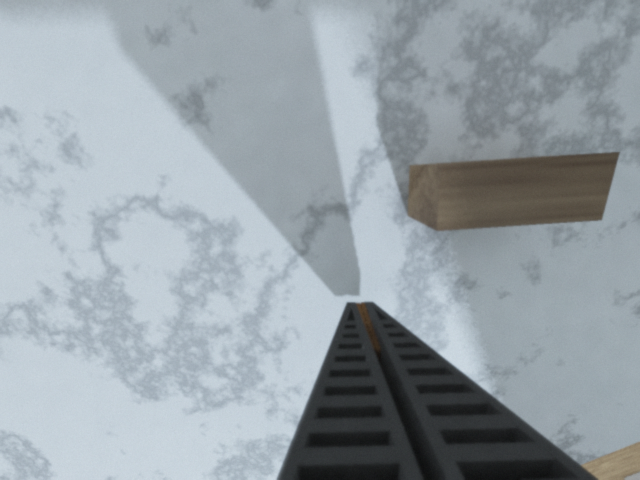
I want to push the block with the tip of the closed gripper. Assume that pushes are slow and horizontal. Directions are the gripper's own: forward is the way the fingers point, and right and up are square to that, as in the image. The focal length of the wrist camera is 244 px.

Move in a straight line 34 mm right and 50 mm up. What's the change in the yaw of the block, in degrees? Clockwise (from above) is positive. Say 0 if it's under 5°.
17

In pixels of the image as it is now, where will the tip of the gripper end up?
(445, 205)
